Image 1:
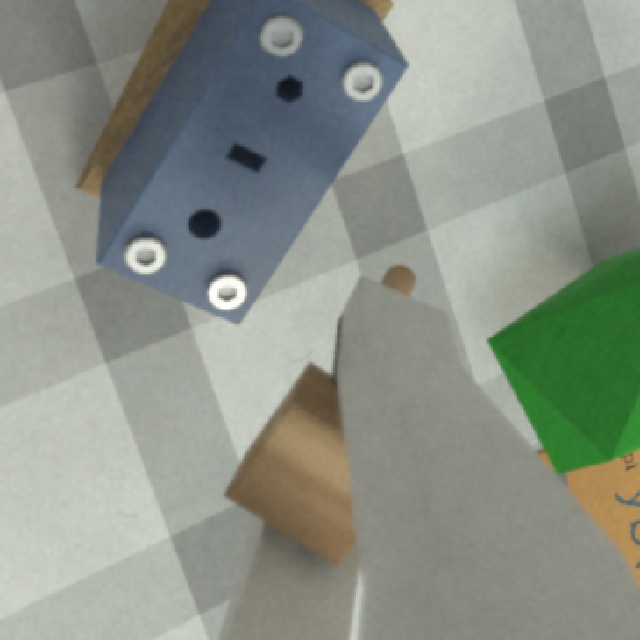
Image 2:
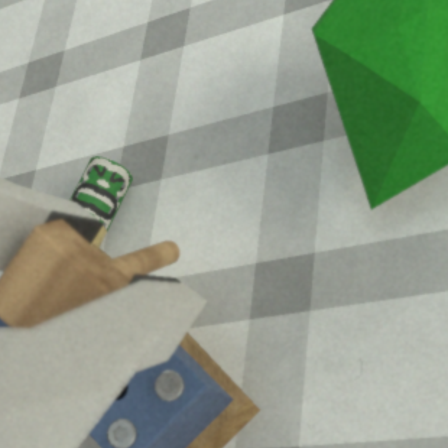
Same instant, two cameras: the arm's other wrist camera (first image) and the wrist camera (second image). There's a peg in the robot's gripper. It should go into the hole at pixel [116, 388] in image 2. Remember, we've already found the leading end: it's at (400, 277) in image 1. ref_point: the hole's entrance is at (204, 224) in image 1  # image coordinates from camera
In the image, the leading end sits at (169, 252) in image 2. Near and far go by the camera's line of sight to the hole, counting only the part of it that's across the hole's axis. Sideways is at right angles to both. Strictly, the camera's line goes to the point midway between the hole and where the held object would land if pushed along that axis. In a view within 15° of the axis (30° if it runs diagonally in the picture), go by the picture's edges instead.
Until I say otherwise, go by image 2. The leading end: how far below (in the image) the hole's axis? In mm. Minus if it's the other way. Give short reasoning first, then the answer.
Leading end at (169, 252), hole at (116, 388)
Gap along the axis ≈ 9.4 mm
Pushed straight in, it lands at (179, 262)
Its miss has a component of 140.5 px up in the image
Scale that way ≈ 4.66 px/mm
Offset = 140.5 / 4.66 = 30.2 mm
Final answer: -30.2
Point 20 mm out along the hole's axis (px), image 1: (212, 286)
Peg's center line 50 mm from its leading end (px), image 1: (325, 461)
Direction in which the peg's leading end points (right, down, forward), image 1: [0.13, -0.36, 0.92]
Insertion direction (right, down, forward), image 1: [-0.24, -0.40, 0.88]
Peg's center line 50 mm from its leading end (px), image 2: (60, 292)
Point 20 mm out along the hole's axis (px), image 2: (86, 377)
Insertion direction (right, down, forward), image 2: [0.26, 0.18, 0.95]
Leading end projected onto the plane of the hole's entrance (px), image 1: (389, 250)
